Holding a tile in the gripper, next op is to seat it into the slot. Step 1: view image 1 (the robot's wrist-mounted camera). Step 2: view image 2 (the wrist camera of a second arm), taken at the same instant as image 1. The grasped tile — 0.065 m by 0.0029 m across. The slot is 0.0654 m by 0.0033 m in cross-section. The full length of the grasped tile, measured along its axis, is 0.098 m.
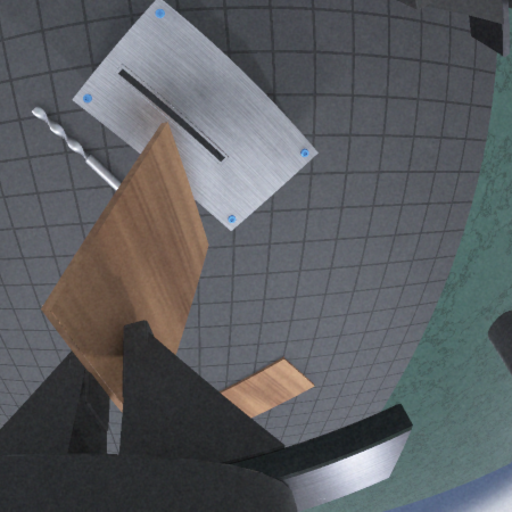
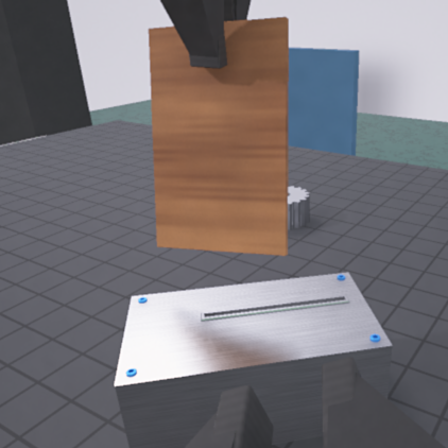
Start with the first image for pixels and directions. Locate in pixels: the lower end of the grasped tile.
(187, 188)
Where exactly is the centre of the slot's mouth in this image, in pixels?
(173, 115)
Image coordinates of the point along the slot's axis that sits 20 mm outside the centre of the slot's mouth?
(174, 126)
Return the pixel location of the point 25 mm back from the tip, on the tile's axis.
(174, 223)
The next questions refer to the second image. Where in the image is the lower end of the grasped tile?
(219, 250)
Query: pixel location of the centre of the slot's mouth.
(276, 306)
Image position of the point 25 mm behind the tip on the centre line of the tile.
(218, 195)
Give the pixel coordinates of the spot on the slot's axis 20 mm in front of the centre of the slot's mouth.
(275, 268)
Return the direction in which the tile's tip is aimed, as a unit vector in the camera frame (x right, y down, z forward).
[-0.01, 0.99, 0.17]
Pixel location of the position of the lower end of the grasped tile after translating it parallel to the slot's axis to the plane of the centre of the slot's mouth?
(224, 294)
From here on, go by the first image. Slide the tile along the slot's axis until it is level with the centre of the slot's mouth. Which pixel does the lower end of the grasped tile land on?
(185, 169)
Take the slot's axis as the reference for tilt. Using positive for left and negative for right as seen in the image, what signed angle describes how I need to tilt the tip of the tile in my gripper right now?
15.2°
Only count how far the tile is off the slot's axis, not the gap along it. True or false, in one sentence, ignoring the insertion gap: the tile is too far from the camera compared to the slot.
True, it is too far from the camera.
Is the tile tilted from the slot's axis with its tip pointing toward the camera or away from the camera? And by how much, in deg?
Toward, 8.0 degrees
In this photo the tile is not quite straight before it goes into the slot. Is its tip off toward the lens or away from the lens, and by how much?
Toward the lens, 8.0°
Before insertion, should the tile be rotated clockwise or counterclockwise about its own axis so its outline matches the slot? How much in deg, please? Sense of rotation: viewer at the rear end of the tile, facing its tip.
Counterclockwise, 30.6 degrees
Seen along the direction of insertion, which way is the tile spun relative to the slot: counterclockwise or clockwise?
It's spun clockwise.
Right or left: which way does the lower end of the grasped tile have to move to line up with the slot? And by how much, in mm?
Left, 3 mm
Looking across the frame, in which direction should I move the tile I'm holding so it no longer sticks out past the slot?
To the left.
